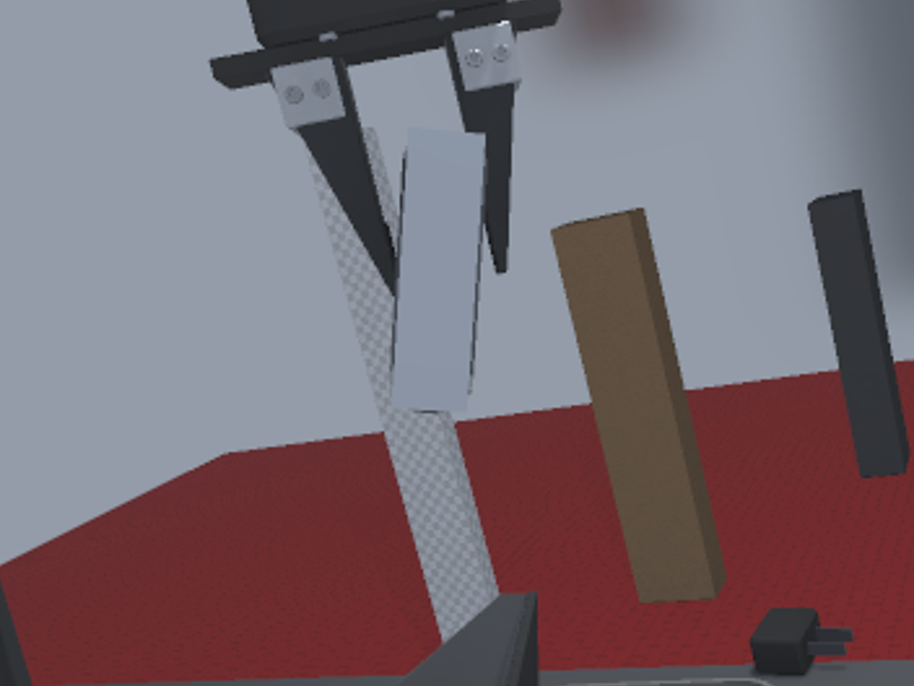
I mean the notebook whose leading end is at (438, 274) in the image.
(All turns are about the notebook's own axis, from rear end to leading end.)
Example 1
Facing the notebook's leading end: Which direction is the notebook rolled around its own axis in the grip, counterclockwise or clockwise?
Clockwise
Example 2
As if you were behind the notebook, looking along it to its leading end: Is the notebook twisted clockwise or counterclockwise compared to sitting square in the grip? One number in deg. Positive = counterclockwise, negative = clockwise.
+17.2
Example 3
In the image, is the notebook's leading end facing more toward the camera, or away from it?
Toward
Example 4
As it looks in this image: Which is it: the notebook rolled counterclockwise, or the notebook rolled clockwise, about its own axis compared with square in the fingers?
Clockwise
